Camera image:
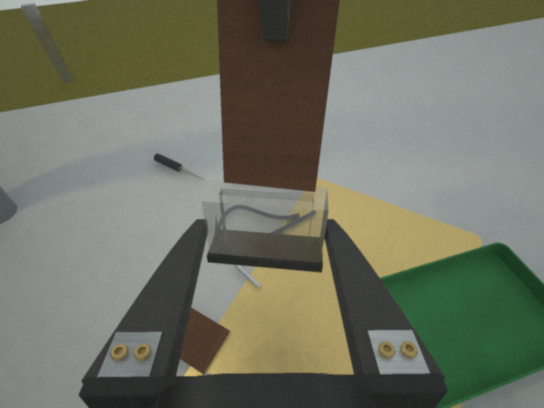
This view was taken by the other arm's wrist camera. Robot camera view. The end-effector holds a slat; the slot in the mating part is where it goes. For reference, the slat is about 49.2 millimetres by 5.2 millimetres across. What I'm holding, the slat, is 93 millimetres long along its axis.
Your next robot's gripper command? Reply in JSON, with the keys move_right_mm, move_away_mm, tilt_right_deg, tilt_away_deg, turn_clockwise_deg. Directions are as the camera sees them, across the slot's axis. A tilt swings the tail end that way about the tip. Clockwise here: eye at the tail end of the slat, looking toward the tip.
{"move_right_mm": -1.6, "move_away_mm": -3.4, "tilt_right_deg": -2, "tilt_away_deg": -8, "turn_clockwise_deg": -3}
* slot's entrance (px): [266, 193]
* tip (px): [269, 185]
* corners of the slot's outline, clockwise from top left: [221, 187], [313, 193], [313, 200], [218, 194]
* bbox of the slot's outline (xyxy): [218, 187, 313, 200]
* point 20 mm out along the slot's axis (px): [266, 160]
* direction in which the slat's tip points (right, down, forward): [-0.04, 0.87, 0.49]
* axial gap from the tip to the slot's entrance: 3 mm
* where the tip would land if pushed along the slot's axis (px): [269, 190]
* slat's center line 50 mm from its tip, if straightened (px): [270, 90]
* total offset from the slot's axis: 4 mm
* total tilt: 8°
